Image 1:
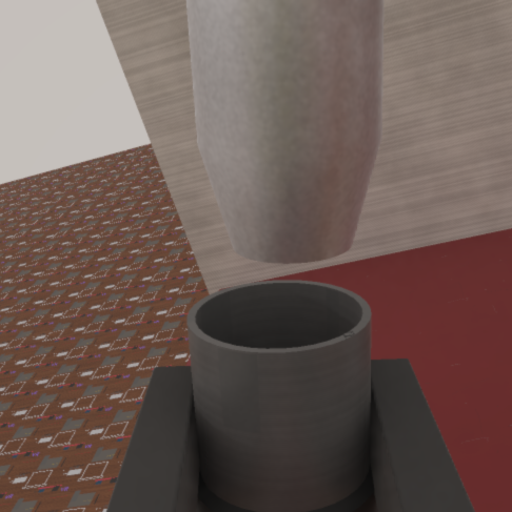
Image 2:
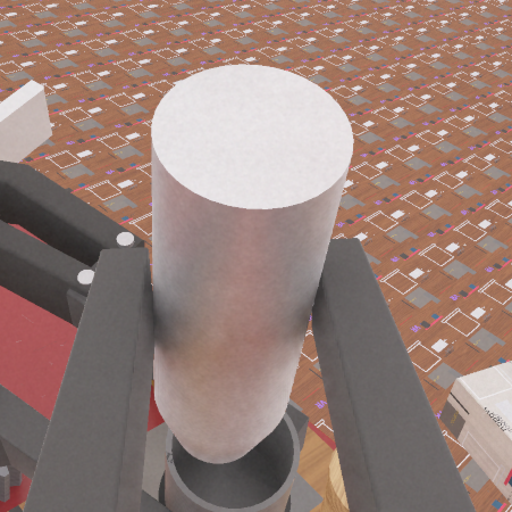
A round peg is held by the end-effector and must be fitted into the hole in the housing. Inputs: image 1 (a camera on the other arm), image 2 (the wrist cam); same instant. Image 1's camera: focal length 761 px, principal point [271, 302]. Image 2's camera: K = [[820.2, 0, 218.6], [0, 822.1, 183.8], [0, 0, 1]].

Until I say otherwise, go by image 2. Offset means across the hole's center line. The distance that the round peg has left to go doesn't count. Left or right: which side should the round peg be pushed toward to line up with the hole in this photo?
right
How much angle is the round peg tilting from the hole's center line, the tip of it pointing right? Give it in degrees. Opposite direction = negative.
0
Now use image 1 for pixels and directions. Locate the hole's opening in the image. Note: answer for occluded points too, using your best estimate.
[278, 312]
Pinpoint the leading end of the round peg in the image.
[292, 243]
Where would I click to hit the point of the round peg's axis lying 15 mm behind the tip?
[289, 135]
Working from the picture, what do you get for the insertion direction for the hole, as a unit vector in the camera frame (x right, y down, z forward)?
[0.04, 0.92, 0.38]
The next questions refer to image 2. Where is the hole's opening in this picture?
[232, 446]
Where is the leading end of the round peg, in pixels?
[217, 421]
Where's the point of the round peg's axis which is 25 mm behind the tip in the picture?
[225, 355]
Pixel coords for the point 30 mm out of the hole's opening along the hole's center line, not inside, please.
[244, 374]
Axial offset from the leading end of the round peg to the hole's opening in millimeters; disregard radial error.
12 mm
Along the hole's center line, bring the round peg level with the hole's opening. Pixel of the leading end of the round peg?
[214, 446]
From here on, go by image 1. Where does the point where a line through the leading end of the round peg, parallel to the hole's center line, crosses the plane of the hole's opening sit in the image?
[295, 319]
